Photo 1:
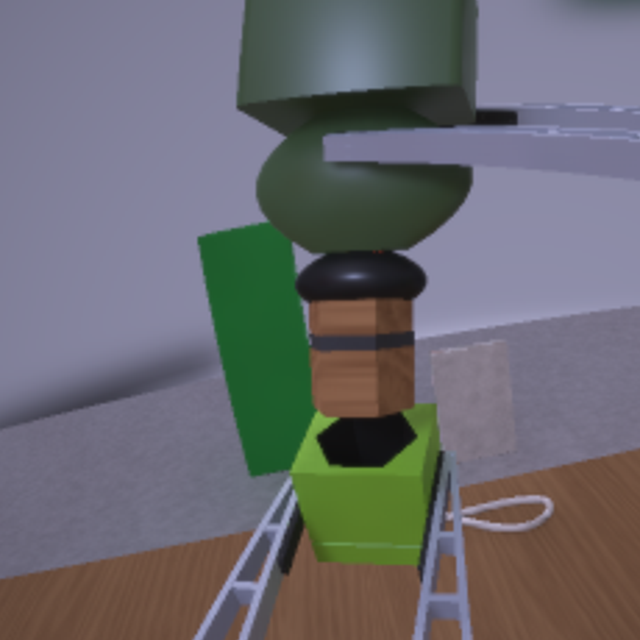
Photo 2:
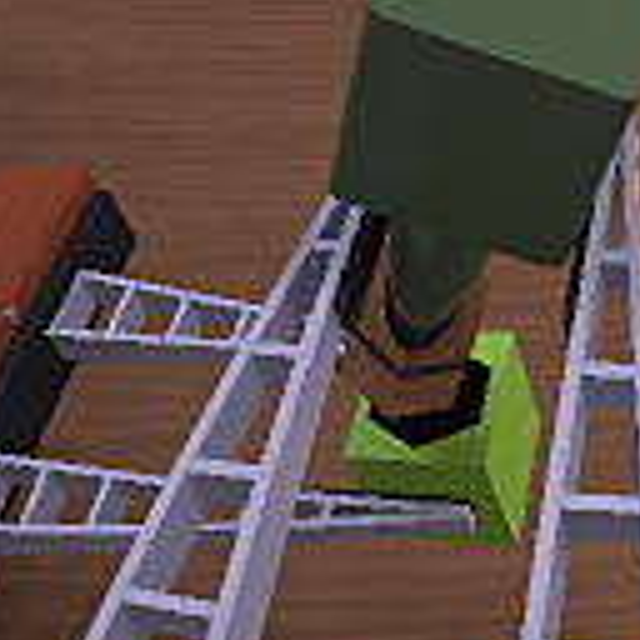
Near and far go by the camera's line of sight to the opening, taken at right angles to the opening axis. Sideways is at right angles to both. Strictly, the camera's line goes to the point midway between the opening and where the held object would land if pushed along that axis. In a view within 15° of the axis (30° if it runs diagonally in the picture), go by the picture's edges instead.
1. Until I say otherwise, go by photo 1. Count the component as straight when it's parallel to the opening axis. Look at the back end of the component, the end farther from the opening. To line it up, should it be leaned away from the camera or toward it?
Toward it

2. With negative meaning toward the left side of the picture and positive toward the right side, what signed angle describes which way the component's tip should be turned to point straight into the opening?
+8°

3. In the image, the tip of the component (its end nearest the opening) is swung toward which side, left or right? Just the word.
left

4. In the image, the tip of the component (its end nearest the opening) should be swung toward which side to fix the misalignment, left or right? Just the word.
right

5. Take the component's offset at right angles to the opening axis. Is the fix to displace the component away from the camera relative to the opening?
Yes

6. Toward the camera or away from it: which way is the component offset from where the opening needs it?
Toward
